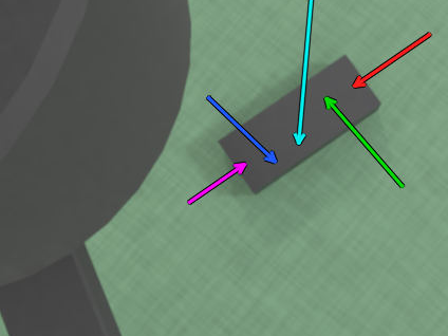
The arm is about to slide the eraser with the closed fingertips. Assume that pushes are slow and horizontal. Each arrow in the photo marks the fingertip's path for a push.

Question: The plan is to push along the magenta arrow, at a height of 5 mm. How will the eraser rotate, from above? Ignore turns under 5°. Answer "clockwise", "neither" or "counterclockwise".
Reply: neither
